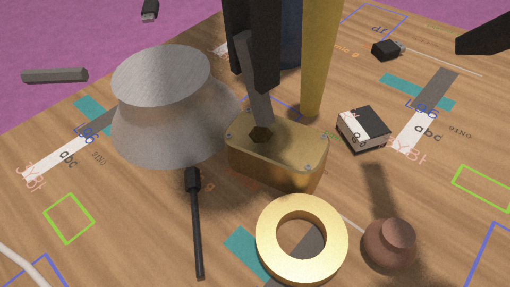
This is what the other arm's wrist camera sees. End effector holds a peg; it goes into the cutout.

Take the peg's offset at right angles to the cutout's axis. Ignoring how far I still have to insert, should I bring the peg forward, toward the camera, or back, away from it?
I should bring it forward.

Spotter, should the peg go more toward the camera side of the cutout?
Yes

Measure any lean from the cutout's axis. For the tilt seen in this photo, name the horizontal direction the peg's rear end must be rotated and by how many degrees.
Right, 9°

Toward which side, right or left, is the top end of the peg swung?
left

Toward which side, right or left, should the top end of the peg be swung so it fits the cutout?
right

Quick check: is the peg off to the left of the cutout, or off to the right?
It's off to the right.

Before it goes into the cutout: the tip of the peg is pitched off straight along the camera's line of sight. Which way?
Toward the lens

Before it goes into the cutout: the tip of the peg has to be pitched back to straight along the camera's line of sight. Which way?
Away from the lens

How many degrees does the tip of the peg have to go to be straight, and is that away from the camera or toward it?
10°, away from the camera

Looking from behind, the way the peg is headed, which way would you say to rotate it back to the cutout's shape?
Counterclockwise.

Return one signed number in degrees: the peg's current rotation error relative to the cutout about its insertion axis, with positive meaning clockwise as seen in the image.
22

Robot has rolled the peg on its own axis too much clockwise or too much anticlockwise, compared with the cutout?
clockwise
